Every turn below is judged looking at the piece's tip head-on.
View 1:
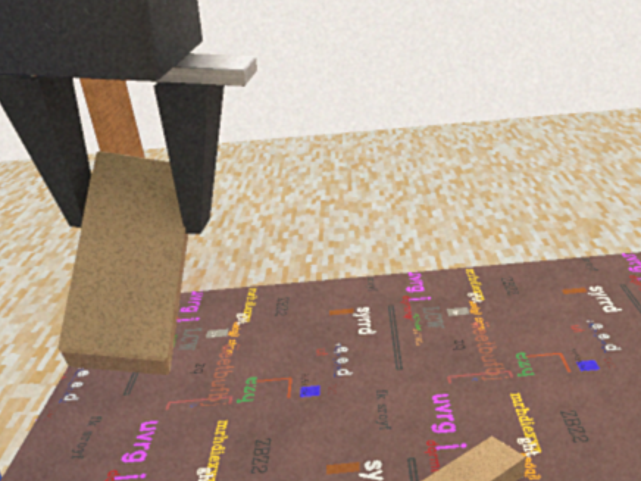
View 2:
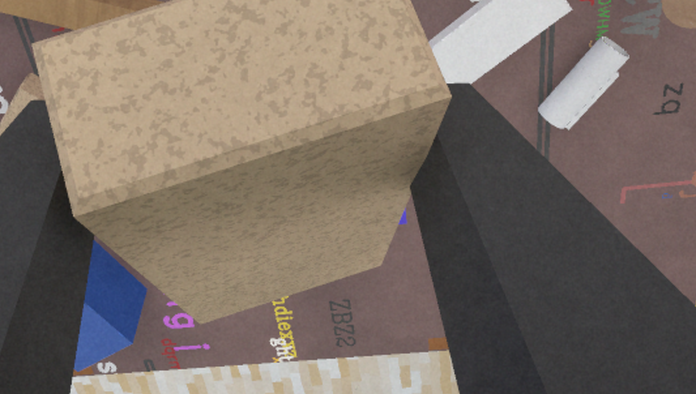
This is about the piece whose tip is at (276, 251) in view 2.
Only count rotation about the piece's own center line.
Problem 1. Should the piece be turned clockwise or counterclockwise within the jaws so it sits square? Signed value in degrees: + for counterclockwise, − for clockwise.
15
